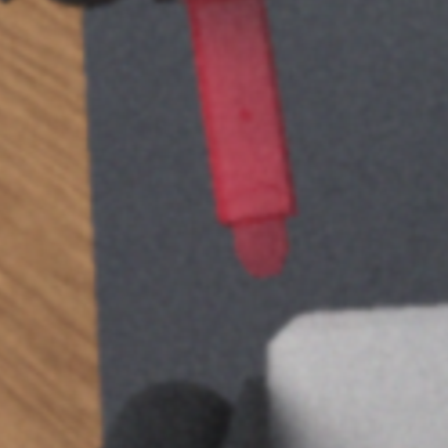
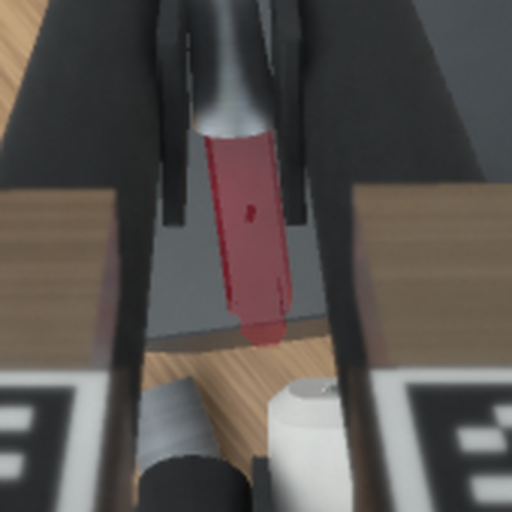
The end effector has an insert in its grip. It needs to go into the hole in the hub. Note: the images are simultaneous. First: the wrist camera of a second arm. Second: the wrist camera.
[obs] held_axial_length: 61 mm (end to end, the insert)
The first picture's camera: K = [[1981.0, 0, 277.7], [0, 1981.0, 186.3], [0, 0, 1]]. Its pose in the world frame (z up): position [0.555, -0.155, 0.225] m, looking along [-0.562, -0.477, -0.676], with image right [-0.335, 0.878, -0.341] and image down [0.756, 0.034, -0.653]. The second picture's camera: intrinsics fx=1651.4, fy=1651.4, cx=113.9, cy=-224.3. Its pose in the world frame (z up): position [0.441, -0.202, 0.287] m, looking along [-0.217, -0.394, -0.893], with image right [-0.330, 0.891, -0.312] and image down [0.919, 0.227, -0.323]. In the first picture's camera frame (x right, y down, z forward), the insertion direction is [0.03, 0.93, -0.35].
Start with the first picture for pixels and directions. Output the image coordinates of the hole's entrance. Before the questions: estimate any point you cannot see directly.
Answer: (366, 319)
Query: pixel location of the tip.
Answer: (267, 275)
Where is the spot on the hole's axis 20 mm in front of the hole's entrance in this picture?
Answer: (357, 124)
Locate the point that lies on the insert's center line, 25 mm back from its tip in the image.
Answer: (230, 25)
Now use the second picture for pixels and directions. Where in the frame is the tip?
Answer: (266, 345)
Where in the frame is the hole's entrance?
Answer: (349, 388)
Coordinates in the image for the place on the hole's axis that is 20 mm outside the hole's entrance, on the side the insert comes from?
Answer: (346, 216)
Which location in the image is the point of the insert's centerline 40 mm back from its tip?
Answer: (223, 23)
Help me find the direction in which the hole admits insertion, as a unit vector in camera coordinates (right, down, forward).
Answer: [0.03, 1.00, 0.06]
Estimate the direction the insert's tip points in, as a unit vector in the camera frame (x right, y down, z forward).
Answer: [0.14, 0.96, 0.25]
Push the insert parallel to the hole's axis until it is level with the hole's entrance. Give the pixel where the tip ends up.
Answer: (267, 387)
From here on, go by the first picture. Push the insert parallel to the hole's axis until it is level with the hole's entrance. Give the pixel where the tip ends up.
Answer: (269, 325)
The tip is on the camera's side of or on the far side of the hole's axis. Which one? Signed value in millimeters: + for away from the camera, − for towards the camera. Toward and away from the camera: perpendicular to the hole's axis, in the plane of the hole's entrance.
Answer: 0.8
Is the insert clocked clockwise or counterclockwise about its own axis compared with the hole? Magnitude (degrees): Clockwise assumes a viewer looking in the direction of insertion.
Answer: Unclear from this view: probably between 27 degrees clockwise and 5 degrees counterclockwise. I'd look again from closer, or from another side.
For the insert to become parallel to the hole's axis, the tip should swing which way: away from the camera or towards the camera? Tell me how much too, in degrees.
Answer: Towards, 11 degrees
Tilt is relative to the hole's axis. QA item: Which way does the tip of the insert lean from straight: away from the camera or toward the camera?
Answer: The tip leans 11° away from the camera.
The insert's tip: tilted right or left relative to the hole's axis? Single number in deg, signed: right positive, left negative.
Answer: 6
